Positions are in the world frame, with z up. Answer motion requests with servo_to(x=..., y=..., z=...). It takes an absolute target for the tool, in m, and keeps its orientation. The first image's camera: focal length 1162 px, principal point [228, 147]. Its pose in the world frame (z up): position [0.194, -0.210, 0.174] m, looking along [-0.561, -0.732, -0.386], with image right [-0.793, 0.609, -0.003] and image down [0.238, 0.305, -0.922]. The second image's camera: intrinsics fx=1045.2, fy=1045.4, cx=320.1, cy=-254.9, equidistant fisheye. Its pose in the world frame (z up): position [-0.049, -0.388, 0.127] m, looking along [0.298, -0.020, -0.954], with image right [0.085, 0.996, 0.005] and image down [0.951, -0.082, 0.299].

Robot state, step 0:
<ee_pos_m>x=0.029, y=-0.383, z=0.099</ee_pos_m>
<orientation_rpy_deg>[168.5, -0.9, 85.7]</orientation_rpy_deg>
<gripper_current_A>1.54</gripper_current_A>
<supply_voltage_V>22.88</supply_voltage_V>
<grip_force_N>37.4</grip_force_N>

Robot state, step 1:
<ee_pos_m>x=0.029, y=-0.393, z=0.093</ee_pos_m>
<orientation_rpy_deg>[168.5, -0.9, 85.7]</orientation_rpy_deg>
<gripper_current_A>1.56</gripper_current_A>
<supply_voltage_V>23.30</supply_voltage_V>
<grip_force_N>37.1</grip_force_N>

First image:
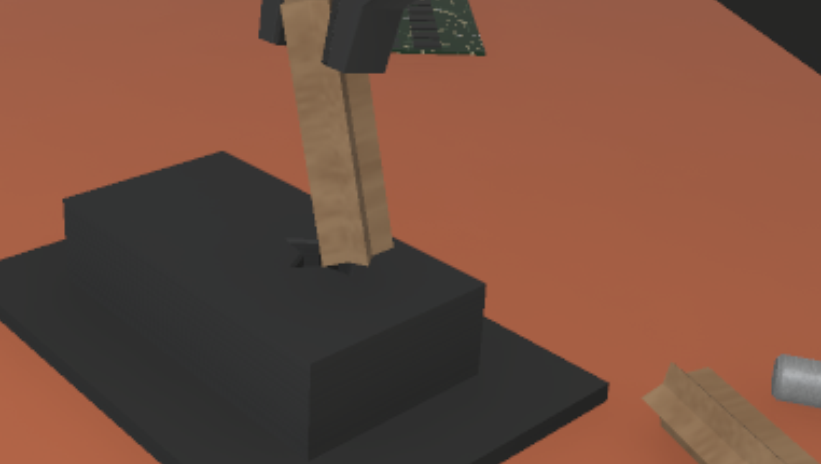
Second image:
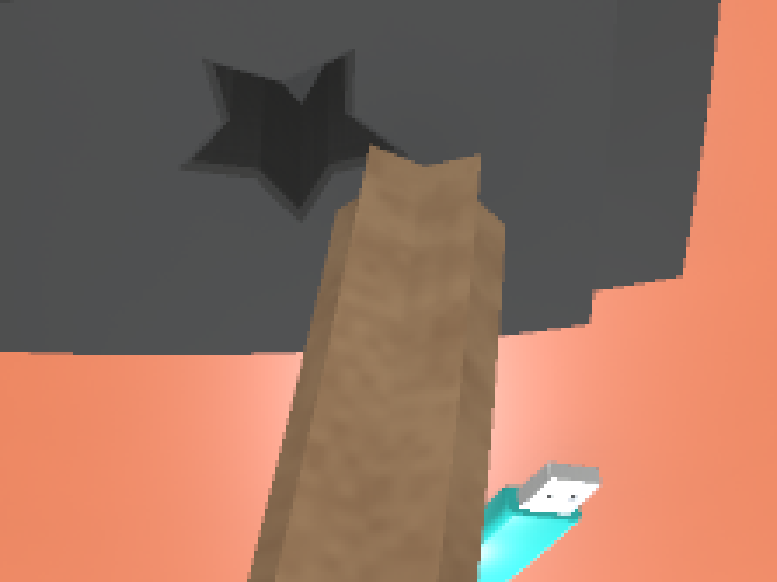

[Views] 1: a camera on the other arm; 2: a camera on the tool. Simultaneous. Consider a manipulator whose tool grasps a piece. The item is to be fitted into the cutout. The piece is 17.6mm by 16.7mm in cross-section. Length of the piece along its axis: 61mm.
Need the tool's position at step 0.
x=0.029, y=-0.383, z=0.099
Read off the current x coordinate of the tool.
0.029 m
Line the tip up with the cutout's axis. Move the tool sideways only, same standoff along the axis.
servo_to(x=0.024, y=-0.406, z=0.093)
